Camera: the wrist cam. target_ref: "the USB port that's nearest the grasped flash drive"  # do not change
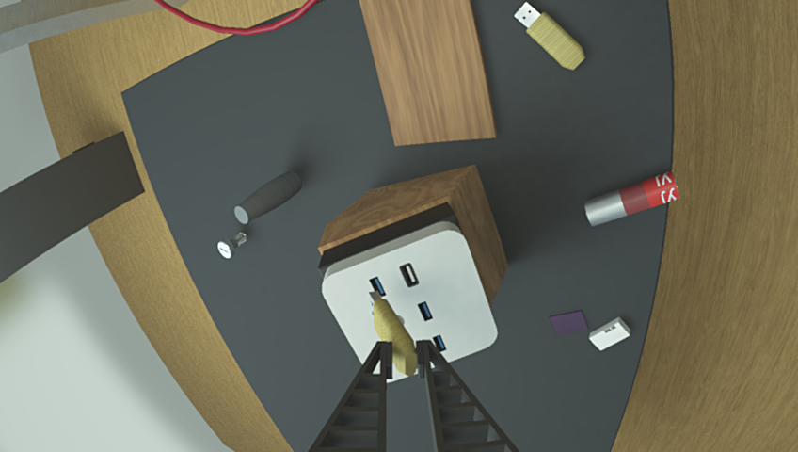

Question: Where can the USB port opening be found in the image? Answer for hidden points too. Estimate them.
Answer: [377, 287]
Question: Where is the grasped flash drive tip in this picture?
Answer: [373, 301]
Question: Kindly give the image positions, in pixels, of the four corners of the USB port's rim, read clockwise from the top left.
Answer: [368, 279], [377, 276], [386, 295], [377, 298]
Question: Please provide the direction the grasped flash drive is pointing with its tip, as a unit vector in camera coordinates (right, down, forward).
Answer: [-0.34, -0.33, 0.88]
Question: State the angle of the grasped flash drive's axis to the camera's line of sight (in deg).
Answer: 34.8 deg
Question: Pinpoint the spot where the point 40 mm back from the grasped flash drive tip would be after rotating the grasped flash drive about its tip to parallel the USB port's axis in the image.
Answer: [373, 351]
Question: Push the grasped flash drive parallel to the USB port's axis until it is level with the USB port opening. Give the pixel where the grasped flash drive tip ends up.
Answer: [373, 279]
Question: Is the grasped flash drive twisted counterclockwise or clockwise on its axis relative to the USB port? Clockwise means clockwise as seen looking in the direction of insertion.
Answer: clockwise
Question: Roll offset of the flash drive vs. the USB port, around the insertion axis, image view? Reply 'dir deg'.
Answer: cw 20.7
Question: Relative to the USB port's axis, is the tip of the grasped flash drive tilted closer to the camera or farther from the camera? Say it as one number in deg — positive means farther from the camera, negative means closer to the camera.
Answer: -1.3
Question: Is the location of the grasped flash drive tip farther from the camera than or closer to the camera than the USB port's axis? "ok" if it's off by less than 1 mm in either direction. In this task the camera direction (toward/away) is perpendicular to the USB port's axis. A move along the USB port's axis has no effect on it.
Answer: closer
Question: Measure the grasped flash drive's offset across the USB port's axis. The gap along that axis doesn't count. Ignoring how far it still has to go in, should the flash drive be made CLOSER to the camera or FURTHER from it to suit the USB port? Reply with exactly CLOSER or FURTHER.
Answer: FURTHER
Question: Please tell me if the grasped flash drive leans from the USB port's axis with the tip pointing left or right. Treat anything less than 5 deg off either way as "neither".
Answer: left
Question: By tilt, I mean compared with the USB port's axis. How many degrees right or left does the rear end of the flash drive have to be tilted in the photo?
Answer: 16.9° left.
